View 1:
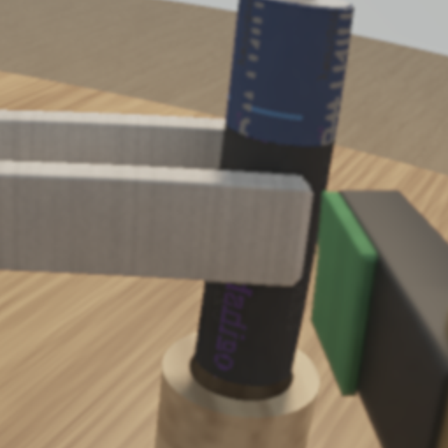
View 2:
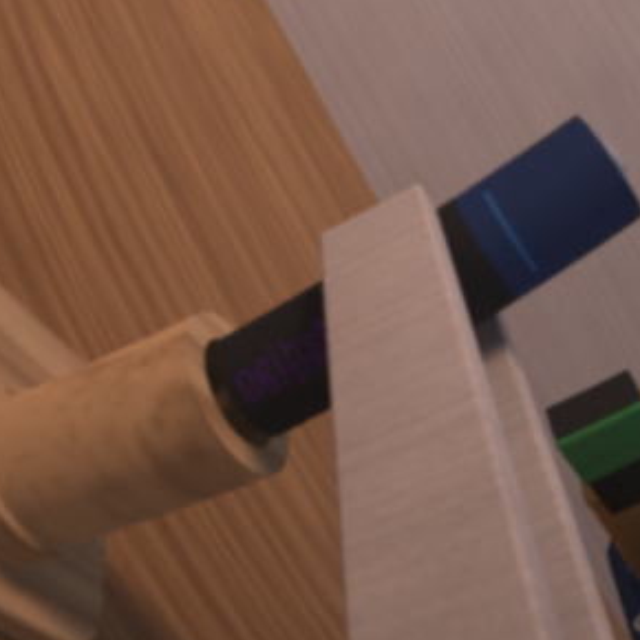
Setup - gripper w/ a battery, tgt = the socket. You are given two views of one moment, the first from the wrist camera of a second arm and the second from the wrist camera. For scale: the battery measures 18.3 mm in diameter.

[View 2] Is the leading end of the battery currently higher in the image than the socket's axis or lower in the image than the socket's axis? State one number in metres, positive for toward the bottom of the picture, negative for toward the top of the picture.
-0.0001
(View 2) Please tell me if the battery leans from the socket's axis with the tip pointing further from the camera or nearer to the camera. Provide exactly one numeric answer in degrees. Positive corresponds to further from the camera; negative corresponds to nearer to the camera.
0
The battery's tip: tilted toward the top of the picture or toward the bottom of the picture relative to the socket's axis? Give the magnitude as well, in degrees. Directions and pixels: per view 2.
down, 4°
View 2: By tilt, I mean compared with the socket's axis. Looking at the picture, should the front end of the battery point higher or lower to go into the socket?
higher
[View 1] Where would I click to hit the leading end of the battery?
(243, 360)
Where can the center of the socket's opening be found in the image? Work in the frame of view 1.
(241, 370)
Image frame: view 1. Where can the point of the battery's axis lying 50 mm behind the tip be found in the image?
(285, 87)
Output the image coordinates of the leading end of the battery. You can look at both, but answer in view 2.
(249, 387)
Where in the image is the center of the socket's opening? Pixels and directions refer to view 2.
(239, 392)
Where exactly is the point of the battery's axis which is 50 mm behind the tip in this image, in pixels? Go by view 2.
(526, 222)
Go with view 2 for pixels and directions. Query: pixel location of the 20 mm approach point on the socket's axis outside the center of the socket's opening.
(349, 341)
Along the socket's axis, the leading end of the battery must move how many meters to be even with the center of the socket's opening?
0.0019 m
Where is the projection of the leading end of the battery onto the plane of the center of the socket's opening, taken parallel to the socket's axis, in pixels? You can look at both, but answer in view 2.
(239, 391)
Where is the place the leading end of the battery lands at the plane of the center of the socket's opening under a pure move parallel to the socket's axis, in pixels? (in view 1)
(241, 369)
